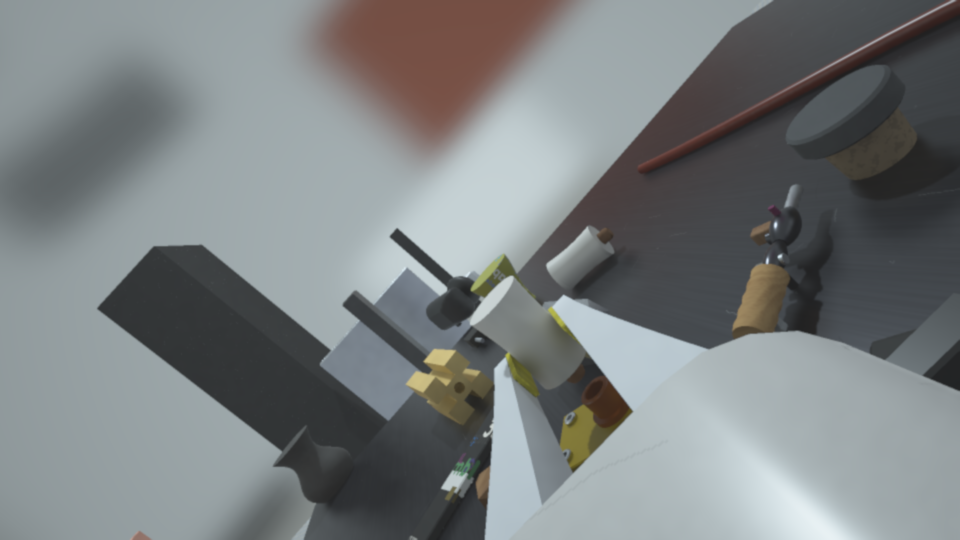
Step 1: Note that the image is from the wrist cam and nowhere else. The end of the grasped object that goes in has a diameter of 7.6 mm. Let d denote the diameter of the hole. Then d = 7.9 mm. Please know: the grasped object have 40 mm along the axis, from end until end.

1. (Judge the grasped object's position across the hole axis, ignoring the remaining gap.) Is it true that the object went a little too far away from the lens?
Yes
